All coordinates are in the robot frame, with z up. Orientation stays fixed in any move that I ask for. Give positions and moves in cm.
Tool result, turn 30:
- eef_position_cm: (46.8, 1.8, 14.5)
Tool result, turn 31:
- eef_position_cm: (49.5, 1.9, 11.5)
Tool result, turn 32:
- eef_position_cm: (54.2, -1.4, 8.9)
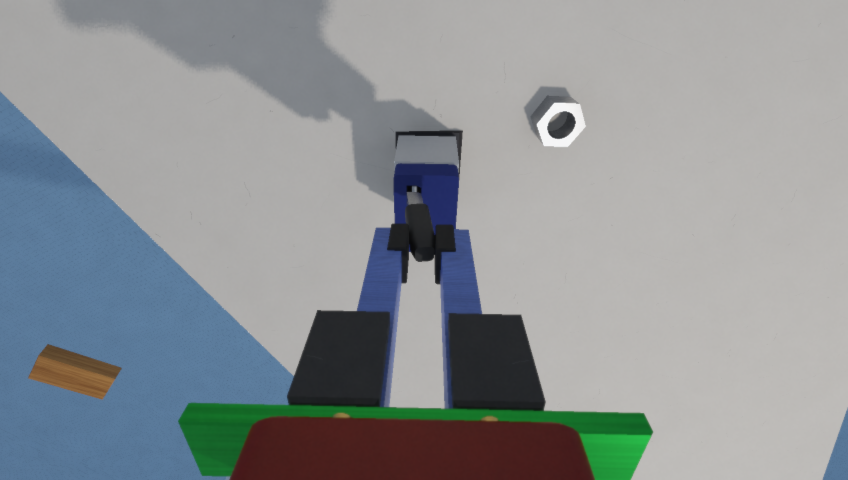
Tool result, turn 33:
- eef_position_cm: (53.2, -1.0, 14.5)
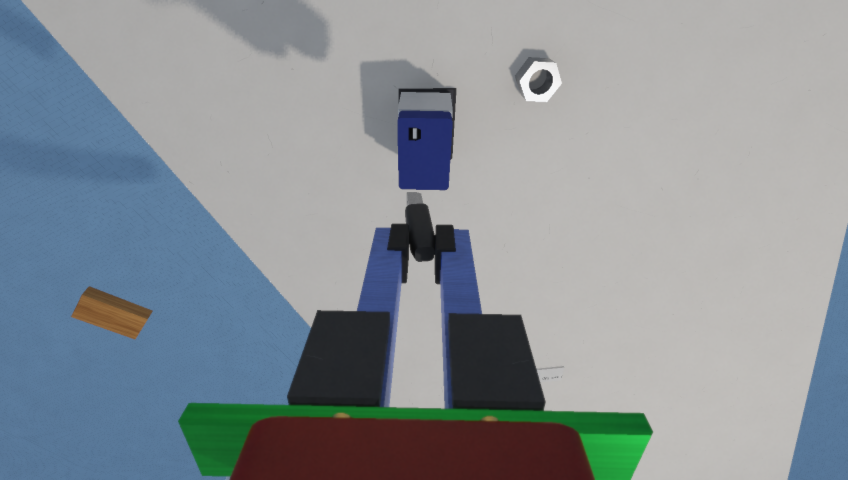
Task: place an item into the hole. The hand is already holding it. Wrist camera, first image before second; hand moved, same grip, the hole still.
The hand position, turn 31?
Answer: (49.5, 1.9, 11.5)
